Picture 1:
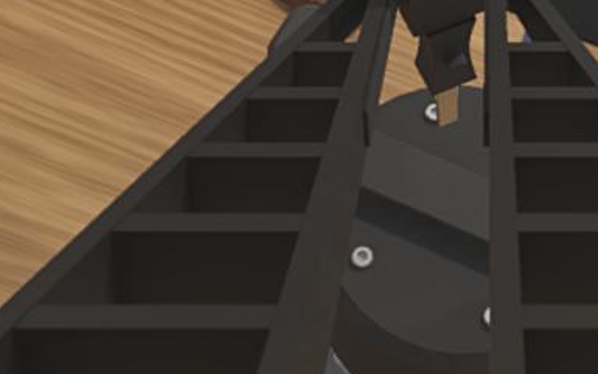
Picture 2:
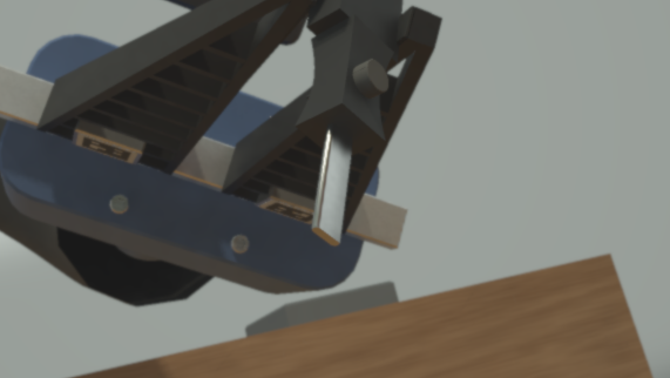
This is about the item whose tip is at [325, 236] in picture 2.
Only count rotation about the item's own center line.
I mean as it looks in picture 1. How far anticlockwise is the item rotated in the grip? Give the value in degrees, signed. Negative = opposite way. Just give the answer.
26
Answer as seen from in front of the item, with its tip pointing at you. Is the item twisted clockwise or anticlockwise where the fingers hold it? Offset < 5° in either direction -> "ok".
Clockwise
